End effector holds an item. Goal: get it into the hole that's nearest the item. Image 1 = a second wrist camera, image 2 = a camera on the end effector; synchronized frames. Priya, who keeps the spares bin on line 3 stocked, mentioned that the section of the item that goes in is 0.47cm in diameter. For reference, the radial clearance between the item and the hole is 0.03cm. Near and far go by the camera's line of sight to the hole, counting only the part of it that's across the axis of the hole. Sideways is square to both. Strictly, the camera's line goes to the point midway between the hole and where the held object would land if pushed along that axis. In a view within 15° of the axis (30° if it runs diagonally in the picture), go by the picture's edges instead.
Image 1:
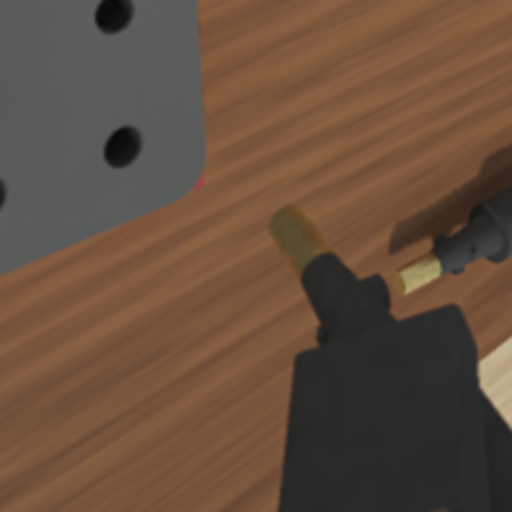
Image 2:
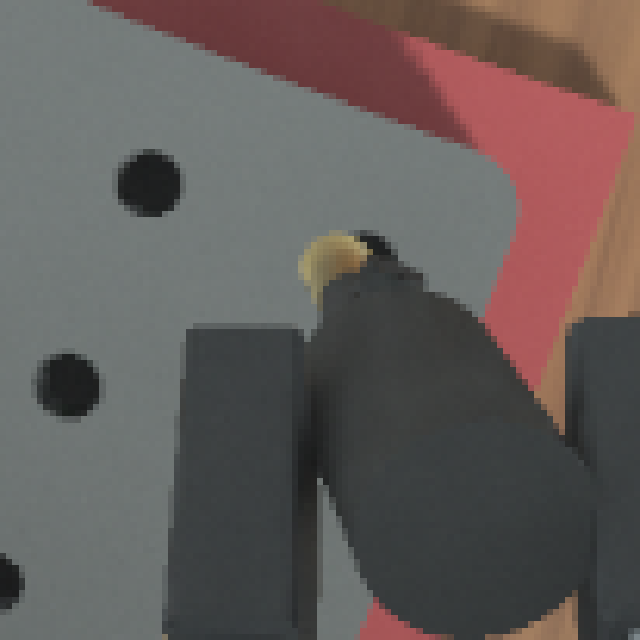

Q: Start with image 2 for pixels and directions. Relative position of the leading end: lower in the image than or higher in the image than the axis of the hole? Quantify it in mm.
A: 2.2 mm higher

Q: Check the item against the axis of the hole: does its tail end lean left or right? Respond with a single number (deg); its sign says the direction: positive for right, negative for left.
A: 9

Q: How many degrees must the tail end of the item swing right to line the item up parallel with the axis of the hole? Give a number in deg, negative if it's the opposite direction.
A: -9

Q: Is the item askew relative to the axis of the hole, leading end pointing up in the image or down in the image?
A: Up

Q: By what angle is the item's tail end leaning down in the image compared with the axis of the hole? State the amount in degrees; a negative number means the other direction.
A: 13
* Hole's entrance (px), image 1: (123, 146)
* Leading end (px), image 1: (286, 221)
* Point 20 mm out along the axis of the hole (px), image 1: (197, 195)
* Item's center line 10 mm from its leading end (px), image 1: (325, 279)
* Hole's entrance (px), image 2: (363, 265)
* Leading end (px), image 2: (335, 265)
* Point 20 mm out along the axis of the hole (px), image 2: (365, 280)
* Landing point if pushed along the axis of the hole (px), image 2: (338, 239)
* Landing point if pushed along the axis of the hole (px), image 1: (131, 124)

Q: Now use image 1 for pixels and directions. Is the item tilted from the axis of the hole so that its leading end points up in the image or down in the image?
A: Up
